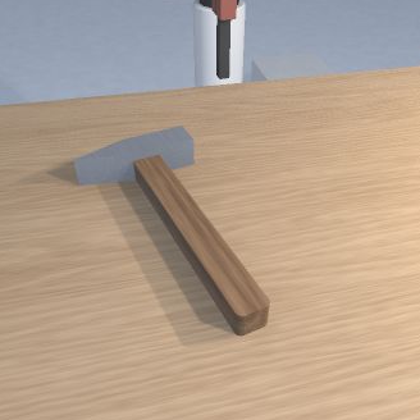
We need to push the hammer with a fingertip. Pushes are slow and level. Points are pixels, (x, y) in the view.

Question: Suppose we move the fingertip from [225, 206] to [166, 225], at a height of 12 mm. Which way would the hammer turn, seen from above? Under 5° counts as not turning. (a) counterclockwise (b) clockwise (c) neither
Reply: b
